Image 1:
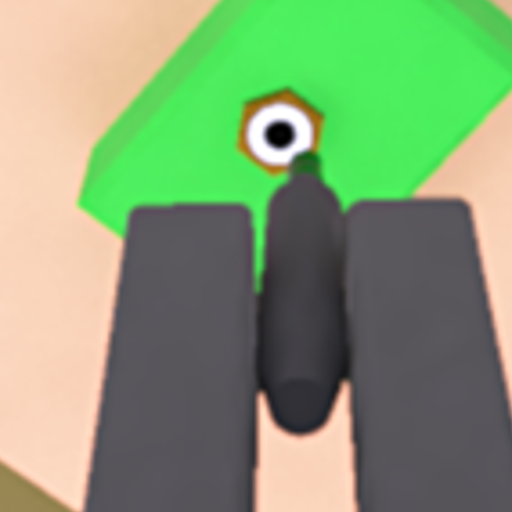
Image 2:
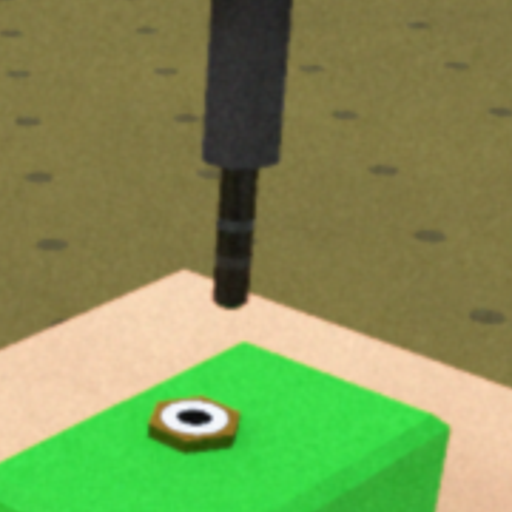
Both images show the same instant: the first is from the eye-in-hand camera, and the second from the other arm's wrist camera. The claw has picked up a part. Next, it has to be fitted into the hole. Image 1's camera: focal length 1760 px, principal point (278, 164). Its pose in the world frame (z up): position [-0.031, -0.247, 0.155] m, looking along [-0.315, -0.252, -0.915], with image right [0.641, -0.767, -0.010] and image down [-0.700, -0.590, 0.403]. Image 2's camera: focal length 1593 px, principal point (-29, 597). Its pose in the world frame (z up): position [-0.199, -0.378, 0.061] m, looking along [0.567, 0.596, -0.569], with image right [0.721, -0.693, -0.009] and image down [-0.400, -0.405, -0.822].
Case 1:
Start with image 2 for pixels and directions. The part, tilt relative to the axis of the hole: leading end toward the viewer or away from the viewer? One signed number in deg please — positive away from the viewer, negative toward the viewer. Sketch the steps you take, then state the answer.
Leading end at (229, 305)
20 mm back along its center line: (245, 92)
If it were straight, that would be at (248, 97)
The difference has a component of 5.7 px away from the viewer
At about 3.44 px/mm, that's 5.7 / 3.44 = 1.7 mm
Its rear end leans asin(1.7 / 20) = 5° that way, so its leading end points toward the viewer
So: -5
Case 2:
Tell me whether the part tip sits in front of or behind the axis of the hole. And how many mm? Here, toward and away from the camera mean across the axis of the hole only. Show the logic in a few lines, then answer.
Image 2: leading end at (229, 305), hole at (194, 417)
Image 1: leading end at (305, 163), hole at (280, 134)
Let g be the gap along the axis, d the offset away from image 2's camera, and s the offset to the right in image 2
s ≈ 2.5 mm
In image 2 it looks 10.9 mm out along the axis: 0.88 g + 0.47 d = 10.9
In image 1 it looks 2.8 mm out along the axis: 0.39 g - 0.92 d + 0.03 s = 2.8
Solving: g = 11.4 mm, d = 1.9 mm
So: 1.9 mm behind
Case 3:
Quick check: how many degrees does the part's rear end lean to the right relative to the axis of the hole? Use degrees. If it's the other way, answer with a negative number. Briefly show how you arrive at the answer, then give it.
Leading end at (229, 305)
20 mm back along its center line: (245, 92)
If it were straight, that would be at (248, 97)
The difference has a component of 3.7 px to the left
At about 11.3 px/mm, that's 3.7 / 11.3 = 0.3 mm
Its rear end leans asin(0.3 / 20) = 1° that way, so its leading end points to the right
So: -1
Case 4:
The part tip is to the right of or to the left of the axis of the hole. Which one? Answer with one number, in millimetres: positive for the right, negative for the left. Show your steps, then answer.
Leading end at (229, 305), hole at (194, 417)
Gap along the axis ≈ 11.4 mm
Pushed straight in, it lands at (220, 410)
Its miss has a component of 25.2 px to the right
Scale that way ≈ 10.11 px/mm
Offset = 25.2 / 10.11 = 2.5 mm
So: 2.5
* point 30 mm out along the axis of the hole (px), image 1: (277, 265)
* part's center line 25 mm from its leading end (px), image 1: (303, 259)
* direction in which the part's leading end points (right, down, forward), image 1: [0.02, -0.32, 0.95]
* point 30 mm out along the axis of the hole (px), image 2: (218, 118)
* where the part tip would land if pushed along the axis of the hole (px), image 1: (304, 119)
